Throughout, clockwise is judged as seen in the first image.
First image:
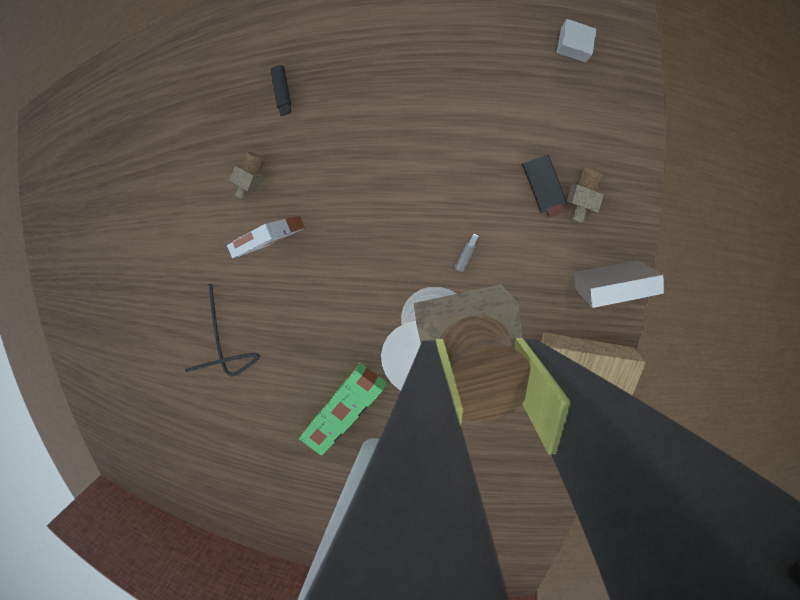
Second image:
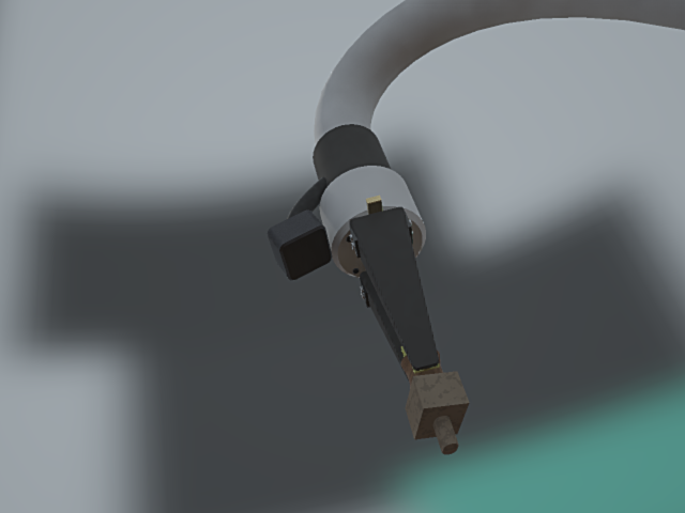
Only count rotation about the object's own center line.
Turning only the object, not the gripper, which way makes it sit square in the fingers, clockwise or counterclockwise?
Clockwise
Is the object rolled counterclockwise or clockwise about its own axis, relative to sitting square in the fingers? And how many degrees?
13° counterclockwise
